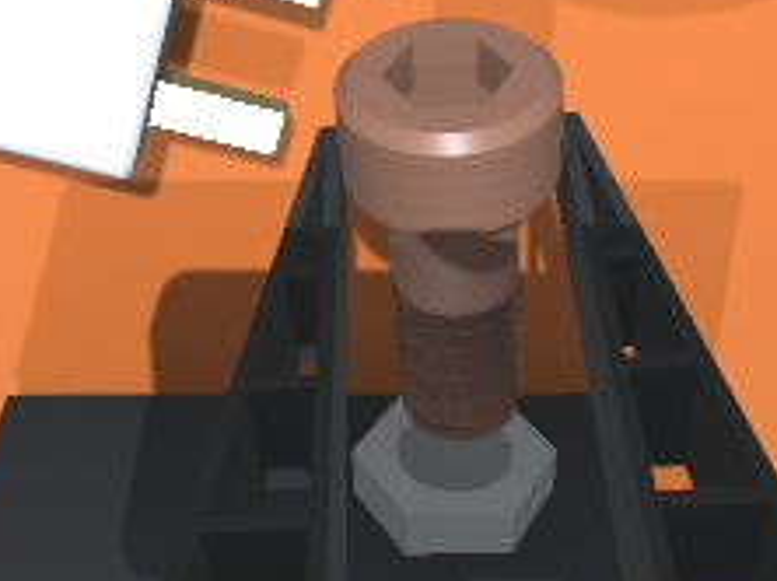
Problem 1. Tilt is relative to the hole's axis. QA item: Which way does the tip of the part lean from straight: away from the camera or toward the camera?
The tip leans 10.3° away from the camera.
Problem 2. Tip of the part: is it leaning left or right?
Right.
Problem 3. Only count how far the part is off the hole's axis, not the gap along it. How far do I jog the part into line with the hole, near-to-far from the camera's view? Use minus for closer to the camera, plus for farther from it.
+3.4 mm
